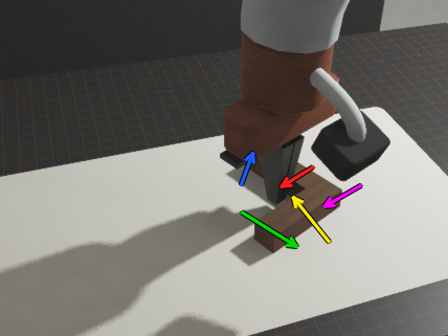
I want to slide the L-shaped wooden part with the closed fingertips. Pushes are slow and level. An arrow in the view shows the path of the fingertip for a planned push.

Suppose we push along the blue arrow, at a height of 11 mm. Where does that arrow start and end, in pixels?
From [241, 184] to [252, 153]

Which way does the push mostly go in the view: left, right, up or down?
up

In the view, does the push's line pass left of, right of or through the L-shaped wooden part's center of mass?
Left of it

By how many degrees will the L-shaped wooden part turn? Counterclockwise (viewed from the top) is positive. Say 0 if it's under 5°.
-12
